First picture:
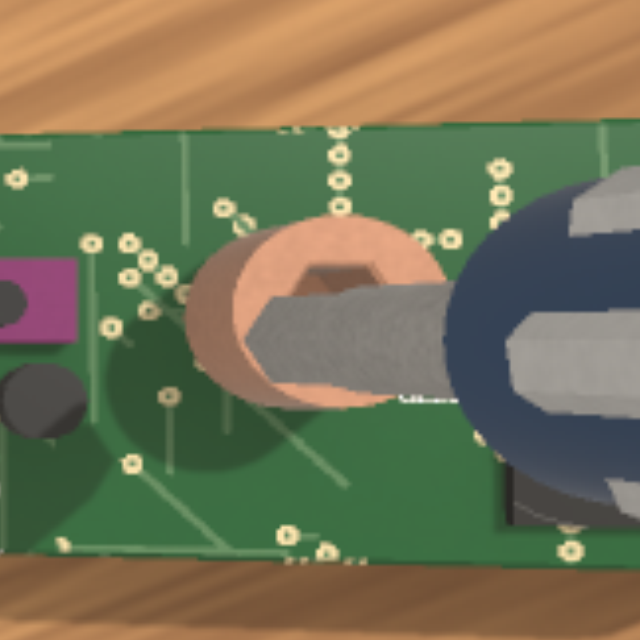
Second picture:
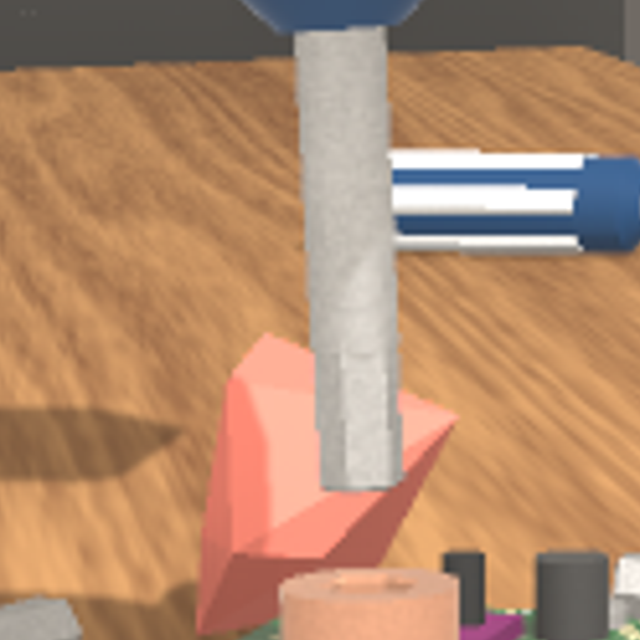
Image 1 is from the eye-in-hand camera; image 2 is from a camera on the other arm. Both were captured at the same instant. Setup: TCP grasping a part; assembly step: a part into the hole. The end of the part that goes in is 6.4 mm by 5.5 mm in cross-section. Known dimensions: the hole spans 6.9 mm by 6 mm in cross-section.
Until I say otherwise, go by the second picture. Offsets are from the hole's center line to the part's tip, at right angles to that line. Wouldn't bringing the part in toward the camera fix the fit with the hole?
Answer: Yes

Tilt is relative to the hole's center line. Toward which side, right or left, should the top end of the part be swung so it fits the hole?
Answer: right

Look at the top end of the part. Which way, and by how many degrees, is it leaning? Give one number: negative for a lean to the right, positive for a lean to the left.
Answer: +2°
